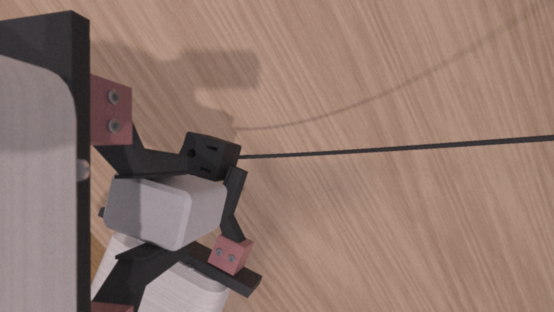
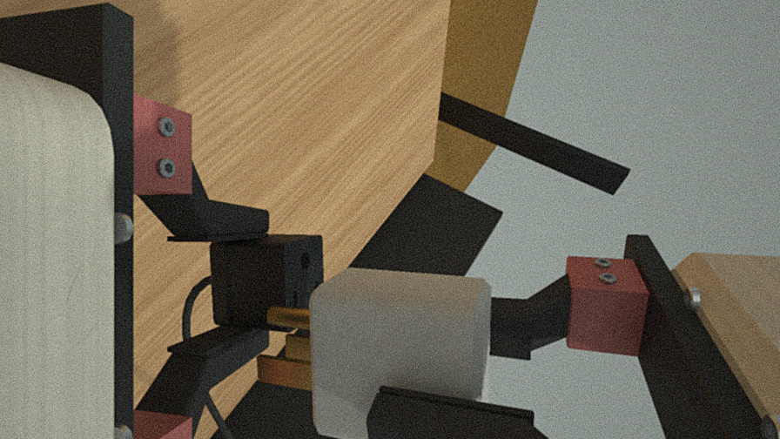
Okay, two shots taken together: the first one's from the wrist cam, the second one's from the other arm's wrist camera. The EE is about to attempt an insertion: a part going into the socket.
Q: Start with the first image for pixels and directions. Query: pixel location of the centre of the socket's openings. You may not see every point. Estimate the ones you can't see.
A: (200, 156)
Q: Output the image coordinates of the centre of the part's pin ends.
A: (207, 194)
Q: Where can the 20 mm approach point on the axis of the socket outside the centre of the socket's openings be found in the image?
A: (180, 155)
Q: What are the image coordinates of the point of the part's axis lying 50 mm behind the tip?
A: (149, 209)
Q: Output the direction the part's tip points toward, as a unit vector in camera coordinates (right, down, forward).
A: [0.21, 0.01, 0.98]
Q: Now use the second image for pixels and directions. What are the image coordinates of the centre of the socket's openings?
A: (306, 280)
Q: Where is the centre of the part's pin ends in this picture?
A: (271, 336)
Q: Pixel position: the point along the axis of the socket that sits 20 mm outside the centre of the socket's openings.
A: (368, 284)
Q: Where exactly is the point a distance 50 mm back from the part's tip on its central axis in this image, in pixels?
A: (468, 364)
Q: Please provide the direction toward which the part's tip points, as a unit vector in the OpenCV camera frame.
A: [-0.95, -0.04, 0.30]
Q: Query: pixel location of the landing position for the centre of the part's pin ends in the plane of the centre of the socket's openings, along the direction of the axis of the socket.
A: (270, 336)
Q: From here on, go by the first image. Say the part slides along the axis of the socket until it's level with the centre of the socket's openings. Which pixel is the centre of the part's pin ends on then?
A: (207, 194)
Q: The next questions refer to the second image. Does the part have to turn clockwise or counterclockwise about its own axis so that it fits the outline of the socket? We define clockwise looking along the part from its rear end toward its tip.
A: clockwise
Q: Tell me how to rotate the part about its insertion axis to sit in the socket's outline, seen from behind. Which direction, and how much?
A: Clockwise, 3 degrees
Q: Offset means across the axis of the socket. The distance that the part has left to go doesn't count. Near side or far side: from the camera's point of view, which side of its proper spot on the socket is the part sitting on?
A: Near side
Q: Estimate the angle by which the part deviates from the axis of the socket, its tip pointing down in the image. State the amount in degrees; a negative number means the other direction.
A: -2
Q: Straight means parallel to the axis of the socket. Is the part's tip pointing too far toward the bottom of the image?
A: No
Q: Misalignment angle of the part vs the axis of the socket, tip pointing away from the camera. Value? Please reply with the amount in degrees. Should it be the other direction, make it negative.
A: -1
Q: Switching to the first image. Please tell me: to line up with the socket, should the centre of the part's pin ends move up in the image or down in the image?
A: up
